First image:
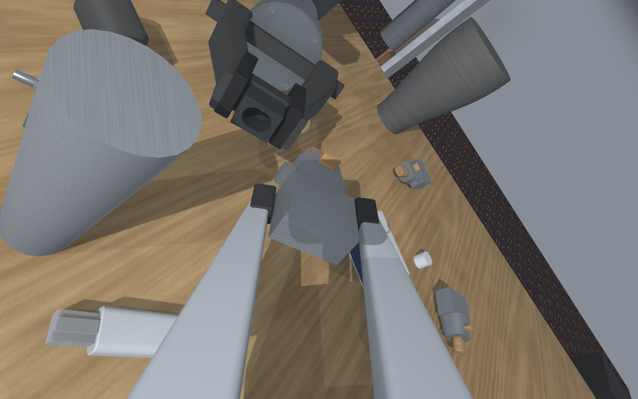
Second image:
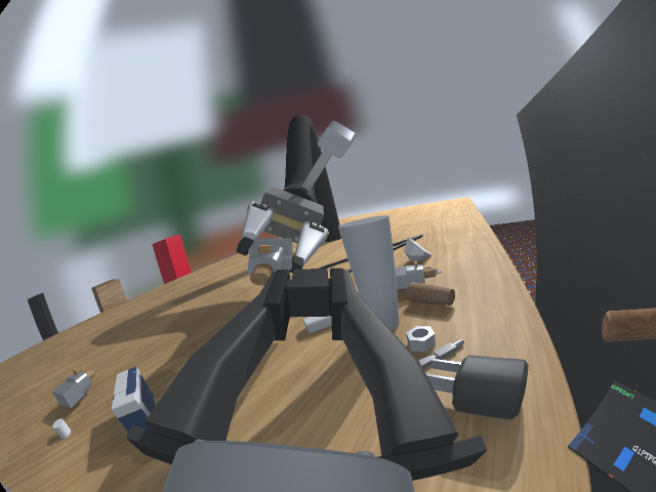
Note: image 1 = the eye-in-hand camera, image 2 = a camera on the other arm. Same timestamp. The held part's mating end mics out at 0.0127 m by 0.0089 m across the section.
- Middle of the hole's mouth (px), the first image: (256, 120)
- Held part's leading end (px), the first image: (315, 156)
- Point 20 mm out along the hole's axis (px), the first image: (250, 140)
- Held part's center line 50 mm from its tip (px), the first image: (314, 226)
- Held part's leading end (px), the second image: (259, 279)
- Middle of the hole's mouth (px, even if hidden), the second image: (311, 280)
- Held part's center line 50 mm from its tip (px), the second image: (273, 250)
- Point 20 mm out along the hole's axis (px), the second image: (313, 266)
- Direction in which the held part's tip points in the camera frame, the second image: [0.05, 0.35, -0.94]
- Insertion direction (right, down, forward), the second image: [0.03, 0.37, -0.93]
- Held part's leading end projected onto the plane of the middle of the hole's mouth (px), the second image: (258, 280)
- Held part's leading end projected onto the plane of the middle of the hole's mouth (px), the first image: (315, 153)
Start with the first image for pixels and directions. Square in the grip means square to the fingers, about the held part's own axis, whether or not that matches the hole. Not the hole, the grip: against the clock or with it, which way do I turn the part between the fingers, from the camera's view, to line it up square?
against
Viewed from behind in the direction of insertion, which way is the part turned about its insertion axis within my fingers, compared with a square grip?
Clockwise
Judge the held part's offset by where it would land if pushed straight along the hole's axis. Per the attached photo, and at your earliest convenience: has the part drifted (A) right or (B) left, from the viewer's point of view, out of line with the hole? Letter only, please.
A
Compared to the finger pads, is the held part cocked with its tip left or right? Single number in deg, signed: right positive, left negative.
0.0
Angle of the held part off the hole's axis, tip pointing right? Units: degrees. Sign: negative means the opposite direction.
-0.9
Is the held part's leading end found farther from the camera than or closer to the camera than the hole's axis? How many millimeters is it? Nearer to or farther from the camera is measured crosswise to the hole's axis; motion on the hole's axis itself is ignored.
Farther, 12.3 mm
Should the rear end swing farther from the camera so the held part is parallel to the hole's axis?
No
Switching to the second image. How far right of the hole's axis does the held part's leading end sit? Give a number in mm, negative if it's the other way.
-30.6
